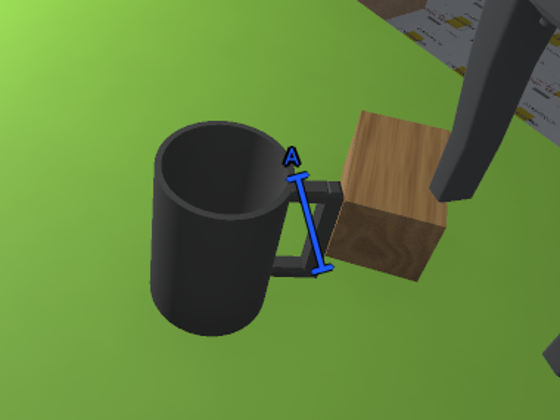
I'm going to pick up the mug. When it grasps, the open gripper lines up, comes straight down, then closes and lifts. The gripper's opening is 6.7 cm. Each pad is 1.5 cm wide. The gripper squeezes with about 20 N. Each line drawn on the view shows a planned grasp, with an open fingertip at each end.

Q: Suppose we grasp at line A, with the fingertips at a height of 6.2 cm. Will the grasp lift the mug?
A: Yes.
